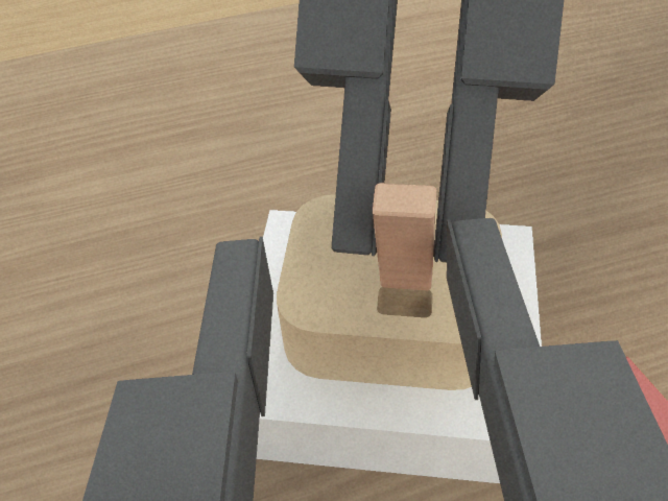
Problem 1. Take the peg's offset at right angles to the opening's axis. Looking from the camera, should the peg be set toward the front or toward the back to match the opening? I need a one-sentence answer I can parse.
It should be set toward the back.
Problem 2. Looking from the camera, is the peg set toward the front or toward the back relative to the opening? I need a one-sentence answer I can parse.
It is set toward the front.
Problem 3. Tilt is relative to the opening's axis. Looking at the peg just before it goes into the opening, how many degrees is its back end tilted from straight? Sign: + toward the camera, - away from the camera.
+14°
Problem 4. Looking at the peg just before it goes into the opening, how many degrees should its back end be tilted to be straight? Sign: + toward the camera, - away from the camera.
-14°
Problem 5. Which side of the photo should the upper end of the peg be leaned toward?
The right.
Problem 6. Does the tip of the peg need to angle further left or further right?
Further left
